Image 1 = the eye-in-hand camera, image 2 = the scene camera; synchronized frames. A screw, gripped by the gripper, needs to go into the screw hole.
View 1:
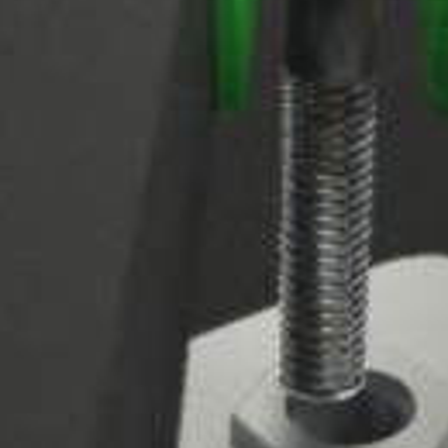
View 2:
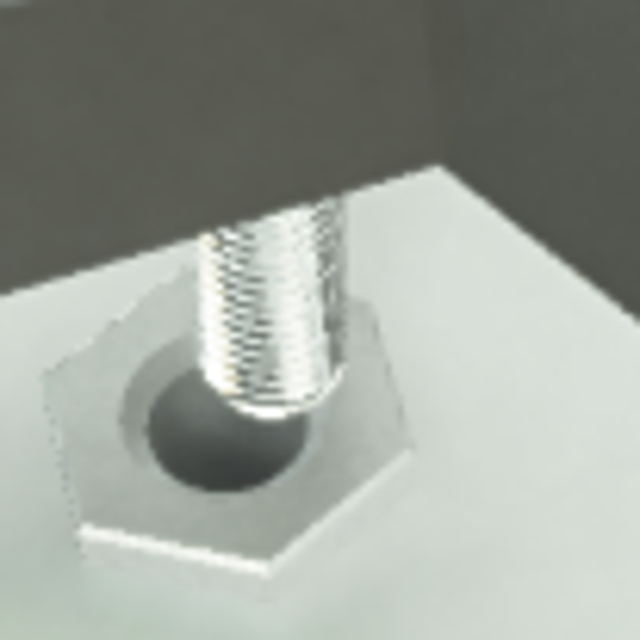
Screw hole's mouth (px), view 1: [351, 405]
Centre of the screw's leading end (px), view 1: [321, 381]
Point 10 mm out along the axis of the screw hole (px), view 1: [351, 304]
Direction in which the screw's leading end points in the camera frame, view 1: [-0.03, 0.97, 0.25]
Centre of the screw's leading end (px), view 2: [273, 360]
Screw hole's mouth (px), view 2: [226, 411]
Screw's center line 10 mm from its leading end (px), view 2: [269, 253]
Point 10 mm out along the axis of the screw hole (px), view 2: [206, 303]
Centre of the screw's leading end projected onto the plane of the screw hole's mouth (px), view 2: [274, 365]
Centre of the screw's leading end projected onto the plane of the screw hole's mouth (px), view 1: [321, 385]

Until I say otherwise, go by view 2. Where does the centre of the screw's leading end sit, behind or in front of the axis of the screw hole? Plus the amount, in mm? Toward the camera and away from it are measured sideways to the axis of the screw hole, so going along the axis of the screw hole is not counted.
Behind, 2.5 mm

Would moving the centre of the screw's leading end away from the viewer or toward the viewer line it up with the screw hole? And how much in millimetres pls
Toward, 2.5 mm

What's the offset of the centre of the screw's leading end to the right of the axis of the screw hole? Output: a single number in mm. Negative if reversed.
3.0

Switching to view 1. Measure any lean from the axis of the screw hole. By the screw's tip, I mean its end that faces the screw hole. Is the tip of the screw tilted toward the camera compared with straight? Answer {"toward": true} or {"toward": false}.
{"toward": true}

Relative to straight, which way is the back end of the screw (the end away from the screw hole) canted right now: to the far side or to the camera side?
Far side
